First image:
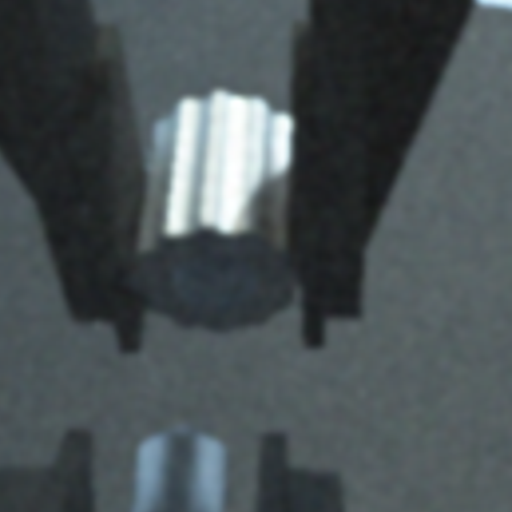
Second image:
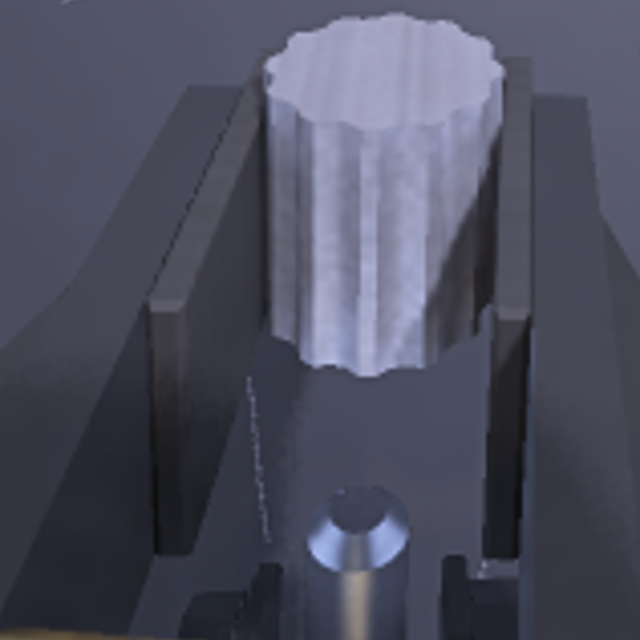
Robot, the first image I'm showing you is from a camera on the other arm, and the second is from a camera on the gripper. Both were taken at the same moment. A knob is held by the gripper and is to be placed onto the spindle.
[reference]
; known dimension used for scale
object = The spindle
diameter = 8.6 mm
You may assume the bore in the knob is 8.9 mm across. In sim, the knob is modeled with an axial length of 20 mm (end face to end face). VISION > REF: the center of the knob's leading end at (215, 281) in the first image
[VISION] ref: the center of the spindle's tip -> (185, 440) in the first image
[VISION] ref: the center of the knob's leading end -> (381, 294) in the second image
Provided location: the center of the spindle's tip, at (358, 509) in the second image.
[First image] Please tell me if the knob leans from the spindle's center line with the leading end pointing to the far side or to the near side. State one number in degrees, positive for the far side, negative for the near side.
0
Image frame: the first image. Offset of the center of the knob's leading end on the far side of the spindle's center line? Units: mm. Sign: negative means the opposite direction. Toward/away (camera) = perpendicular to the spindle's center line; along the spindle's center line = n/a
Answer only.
+1
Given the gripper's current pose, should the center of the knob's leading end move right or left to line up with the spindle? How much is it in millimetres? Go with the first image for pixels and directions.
2 mm left
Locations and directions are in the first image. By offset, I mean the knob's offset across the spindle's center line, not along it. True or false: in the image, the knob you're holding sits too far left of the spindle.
False
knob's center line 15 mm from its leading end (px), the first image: (223, 182)
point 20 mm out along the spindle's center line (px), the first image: (201, 277)
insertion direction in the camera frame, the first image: [0.00, 0.68, -0.73]
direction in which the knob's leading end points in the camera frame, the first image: [0.00, 0.68, -0.73]
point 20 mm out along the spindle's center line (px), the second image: (361, 304)
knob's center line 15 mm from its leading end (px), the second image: (384, 128)
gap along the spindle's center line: 20 mm
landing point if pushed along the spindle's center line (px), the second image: (377, 499)
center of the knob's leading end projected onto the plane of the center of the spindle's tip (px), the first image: (201, 446)
